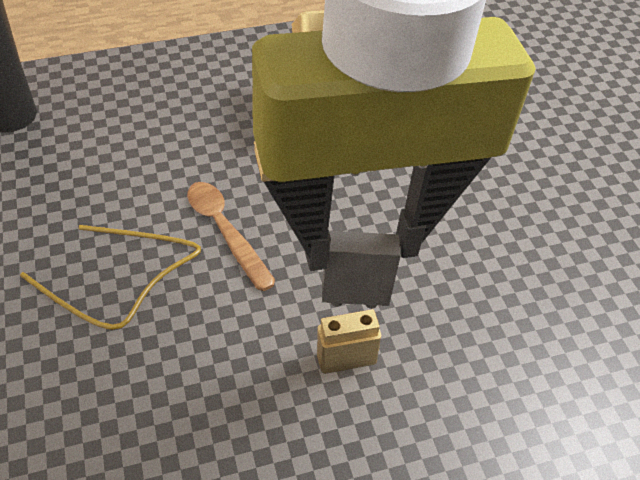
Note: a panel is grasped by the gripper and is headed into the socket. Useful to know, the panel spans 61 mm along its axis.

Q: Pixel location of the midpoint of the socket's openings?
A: [350, 322]
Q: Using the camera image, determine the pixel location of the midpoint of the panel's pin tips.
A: [353, 303]
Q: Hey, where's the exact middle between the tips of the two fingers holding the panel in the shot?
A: [361, 253]
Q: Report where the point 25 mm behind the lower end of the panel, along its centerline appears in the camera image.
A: [357, 279]
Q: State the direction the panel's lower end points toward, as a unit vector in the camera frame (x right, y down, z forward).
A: [-0.06, 0.64, 0.77]
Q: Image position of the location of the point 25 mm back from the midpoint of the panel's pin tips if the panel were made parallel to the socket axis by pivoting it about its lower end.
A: [356, 280]
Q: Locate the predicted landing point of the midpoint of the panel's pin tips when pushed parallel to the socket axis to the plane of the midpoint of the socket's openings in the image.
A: [351, 326]
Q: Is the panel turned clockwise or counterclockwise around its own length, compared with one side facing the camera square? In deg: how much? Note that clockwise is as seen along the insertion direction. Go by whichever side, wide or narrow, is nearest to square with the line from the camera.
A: 8 deg counterclockwise
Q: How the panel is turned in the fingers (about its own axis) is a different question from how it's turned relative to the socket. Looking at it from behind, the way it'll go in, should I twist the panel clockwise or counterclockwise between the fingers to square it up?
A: counterclockwise
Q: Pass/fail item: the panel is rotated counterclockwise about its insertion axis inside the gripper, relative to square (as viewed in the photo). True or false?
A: False
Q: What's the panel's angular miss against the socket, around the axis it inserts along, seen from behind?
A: 14 degrees clockwise
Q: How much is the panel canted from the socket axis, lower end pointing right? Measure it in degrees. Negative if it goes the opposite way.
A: -2
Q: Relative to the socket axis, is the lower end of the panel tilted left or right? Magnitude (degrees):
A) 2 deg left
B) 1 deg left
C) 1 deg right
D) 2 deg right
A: A
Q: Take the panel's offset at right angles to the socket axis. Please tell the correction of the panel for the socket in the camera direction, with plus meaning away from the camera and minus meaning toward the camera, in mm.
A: +2.6 mm
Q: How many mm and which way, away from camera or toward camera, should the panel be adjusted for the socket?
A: 2.6 mm away from the camera.
